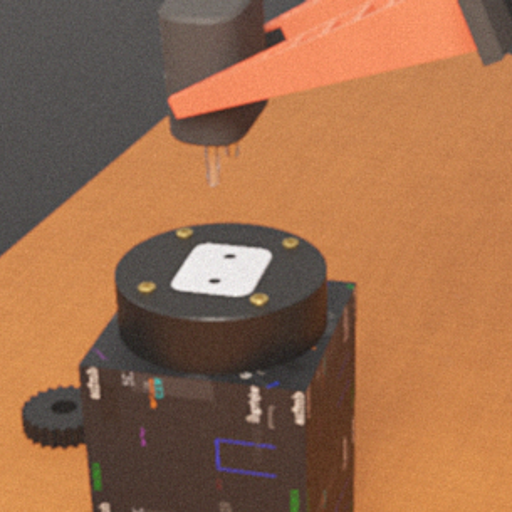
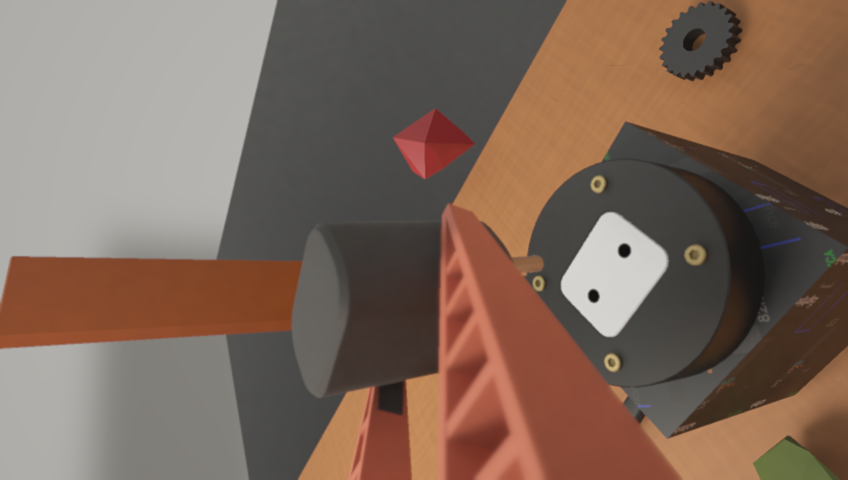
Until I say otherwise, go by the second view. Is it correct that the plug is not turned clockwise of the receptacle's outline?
No
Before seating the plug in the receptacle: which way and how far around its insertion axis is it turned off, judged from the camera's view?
clockwise 3°
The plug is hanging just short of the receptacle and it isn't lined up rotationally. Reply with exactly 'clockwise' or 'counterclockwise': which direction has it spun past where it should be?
clockwise
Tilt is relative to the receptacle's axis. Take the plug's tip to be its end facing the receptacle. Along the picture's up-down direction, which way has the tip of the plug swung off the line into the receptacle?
Upward
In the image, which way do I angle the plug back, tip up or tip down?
Tip down
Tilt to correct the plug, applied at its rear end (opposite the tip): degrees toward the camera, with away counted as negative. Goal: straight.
4°
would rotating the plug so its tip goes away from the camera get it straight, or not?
yes
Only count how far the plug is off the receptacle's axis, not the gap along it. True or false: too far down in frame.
True
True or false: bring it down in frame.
False
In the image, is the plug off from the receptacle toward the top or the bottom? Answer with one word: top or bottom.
bottom
